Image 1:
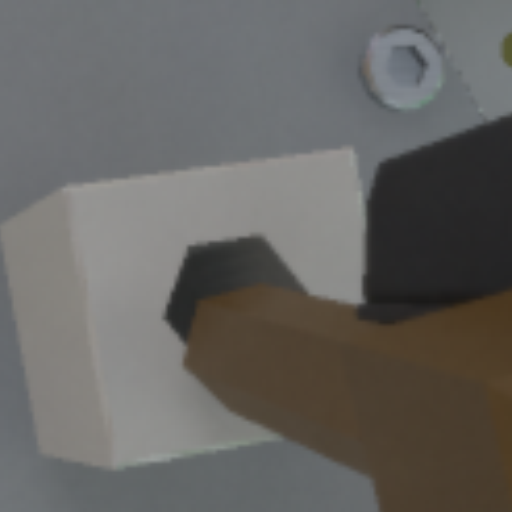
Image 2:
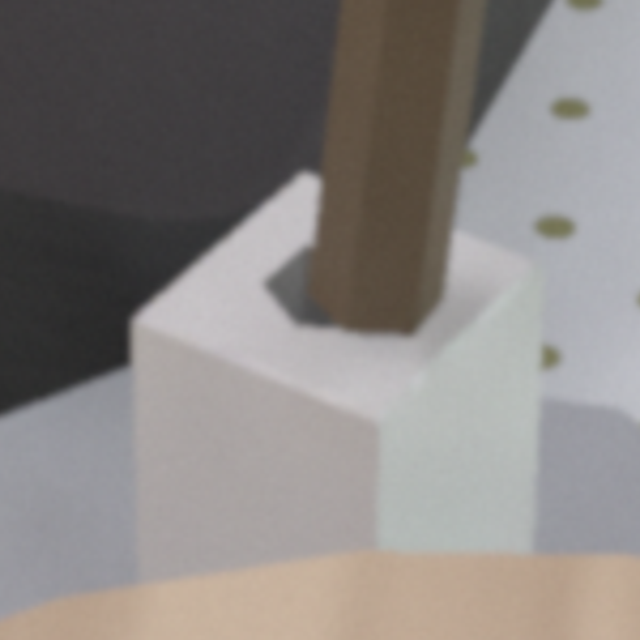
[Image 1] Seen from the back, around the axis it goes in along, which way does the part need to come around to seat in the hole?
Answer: Clockwise

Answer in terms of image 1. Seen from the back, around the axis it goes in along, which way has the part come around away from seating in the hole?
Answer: Counterclockwise

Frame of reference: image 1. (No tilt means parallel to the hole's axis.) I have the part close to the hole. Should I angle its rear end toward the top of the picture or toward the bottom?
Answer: Top

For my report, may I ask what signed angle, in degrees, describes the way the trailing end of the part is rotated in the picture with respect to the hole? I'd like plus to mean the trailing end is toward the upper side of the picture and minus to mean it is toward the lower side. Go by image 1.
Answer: -6.0°

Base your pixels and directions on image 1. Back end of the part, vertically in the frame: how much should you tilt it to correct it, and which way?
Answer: 6.0°, up

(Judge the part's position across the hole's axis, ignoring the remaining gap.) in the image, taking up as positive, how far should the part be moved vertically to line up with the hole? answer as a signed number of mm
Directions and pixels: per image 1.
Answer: +3 mm
